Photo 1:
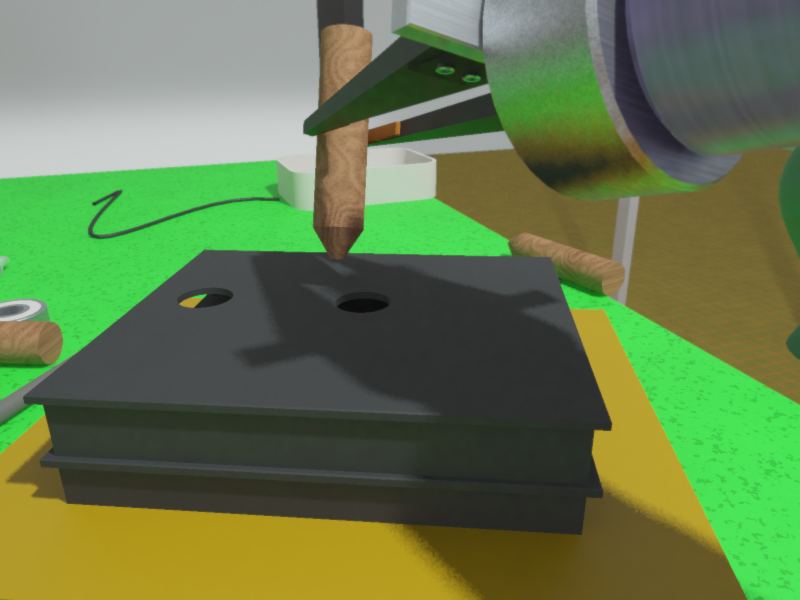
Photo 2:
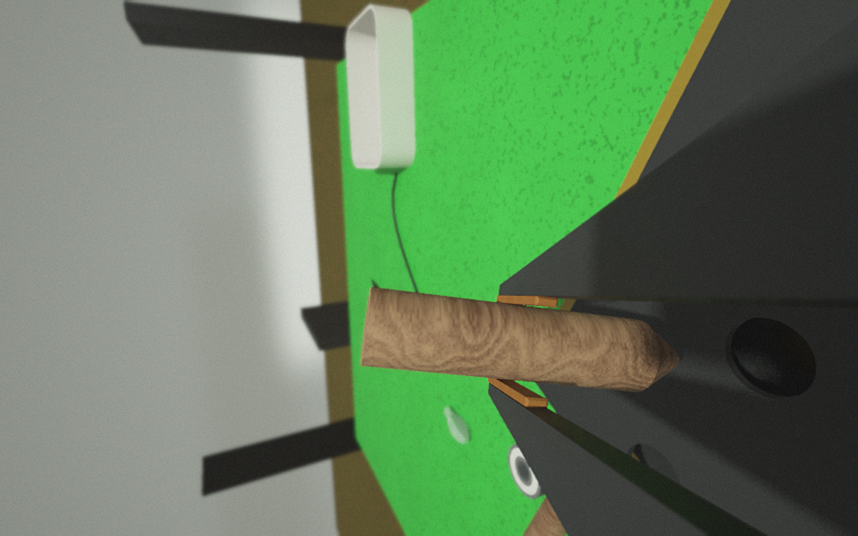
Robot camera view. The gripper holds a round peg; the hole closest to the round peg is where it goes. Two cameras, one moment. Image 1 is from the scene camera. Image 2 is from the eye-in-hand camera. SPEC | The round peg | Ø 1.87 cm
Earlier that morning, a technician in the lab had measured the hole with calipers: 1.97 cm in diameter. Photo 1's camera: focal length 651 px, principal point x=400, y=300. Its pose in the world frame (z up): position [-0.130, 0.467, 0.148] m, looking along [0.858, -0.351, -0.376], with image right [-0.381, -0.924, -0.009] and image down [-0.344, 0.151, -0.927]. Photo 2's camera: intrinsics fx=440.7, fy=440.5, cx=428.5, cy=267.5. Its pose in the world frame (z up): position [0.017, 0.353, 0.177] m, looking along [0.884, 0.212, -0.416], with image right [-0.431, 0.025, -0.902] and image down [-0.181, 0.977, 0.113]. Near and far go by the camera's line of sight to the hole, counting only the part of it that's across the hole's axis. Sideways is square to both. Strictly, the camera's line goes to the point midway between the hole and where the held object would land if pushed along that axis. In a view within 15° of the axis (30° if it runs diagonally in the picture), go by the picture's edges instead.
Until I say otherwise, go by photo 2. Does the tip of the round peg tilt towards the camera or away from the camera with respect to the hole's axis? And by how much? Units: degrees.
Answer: Towards, 8°
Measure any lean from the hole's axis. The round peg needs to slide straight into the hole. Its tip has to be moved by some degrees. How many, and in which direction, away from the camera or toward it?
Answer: 8 degrees, away from the camera.
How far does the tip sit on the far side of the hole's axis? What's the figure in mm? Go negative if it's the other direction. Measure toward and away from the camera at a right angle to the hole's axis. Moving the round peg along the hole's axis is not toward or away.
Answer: 15.2
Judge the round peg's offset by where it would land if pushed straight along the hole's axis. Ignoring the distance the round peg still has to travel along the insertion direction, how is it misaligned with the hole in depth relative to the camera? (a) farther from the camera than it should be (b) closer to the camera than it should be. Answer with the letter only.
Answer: a
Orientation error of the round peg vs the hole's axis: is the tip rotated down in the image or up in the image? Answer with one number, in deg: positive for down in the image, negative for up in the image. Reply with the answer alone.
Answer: 19
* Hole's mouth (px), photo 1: x=362, y=301
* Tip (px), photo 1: x=336, y=259
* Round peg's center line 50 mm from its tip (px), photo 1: x=343, y=122
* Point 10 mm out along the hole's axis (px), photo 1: x=362, y=275
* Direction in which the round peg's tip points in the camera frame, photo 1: [-0.05, 1.00, 0.03]
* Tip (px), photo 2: x=673, y=359
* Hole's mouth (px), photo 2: x=766, y=357
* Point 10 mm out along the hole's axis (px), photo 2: x=741, y=366
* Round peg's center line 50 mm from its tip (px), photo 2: x=493, y=339
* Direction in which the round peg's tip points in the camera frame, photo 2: [0.98, 0.13, 0.16]
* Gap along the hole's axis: 11.5 mm
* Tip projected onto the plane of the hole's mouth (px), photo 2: x=700, y=350
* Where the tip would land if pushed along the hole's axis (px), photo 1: x=338, y=288
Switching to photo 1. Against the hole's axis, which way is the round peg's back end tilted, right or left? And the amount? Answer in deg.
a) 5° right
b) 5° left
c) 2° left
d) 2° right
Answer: a
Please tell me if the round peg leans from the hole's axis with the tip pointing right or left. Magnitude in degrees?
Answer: Left, 5°
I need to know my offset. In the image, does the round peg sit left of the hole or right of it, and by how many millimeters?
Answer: Left of it, 8.7 mm
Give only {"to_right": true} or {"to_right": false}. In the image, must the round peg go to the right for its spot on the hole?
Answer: {"to_right": true}
